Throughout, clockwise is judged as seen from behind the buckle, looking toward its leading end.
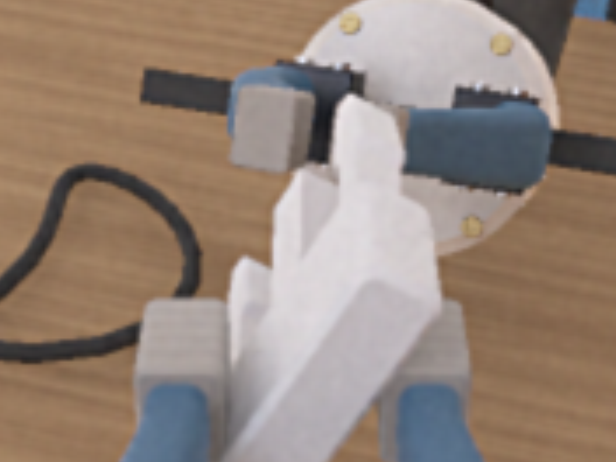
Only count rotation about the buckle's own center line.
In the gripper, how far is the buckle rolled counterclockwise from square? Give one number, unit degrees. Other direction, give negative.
-30
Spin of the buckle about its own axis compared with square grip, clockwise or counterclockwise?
Clockwise
